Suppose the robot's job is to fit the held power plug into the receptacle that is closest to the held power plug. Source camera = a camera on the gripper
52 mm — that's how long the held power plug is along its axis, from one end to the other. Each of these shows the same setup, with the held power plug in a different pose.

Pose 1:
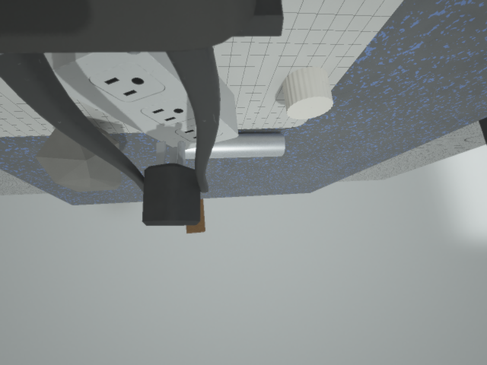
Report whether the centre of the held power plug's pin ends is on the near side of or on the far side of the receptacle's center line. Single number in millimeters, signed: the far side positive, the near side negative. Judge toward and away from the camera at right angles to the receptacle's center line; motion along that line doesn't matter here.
1.8
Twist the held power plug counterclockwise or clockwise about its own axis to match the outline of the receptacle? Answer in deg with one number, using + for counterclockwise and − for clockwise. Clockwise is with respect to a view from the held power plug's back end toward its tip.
-4
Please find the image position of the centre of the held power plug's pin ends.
(174, 143)
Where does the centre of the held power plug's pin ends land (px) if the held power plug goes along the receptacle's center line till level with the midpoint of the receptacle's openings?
(172, 114)
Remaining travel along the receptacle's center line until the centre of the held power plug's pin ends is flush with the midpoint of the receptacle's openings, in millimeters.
20.4 mm

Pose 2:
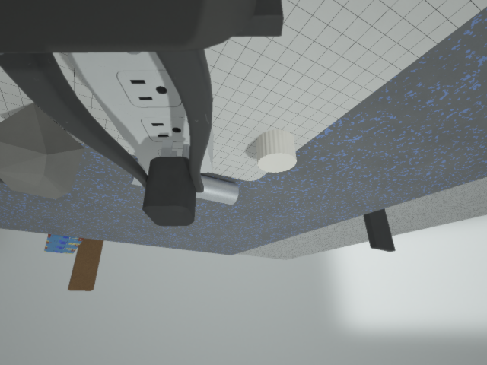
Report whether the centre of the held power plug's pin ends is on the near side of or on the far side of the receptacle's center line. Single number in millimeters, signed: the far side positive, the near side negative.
0.4
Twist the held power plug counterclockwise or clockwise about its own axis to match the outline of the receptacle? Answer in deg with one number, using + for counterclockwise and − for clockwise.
0
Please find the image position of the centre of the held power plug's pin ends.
(177, 145)
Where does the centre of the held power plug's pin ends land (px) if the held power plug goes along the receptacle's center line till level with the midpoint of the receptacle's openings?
(179, 132)
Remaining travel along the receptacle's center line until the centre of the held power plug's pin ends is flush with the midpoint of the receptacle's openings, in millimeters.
10.9 mm

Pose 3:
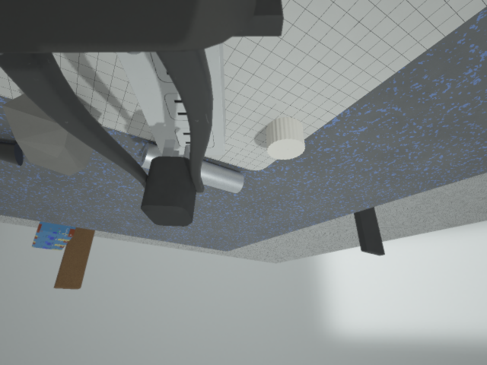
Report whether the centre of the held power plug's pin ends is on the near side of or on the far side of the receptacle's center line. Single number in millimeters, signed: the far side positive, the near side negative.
4.8
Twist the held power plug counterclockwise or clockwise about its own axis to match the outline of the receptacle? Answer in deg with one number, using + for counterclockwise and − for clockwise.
-2
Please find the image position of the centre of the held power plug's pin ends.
(180, 145)
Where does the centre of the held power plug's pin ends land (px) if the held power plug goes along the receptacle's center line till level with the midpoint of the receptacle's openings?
(184, 111)
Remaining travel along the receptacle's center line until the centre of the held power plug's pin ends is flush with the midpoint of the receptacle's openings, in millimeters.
29.6 mm

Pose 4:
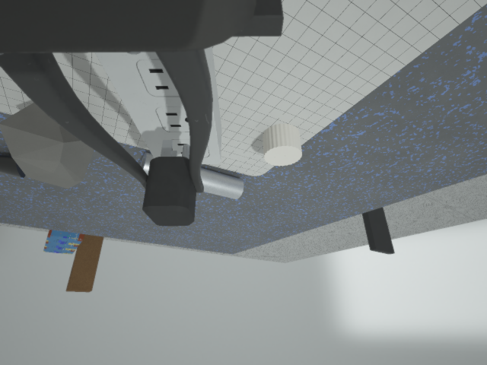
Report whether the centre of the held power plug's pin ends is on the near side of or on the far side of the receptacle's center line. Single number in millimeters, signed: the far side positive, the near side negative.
0.0
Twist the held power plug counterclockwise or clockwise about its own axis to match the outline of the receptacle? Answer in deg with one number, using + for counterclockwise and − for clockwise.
0
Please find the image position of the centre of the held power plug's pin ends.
(177, 145)
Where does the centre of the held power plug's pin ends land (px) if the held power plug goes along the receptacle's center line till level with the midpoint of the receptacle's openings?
(180, 120)
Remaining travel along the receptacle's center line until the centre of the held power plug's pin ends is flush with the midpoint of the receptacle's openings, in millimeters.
21.8 mm
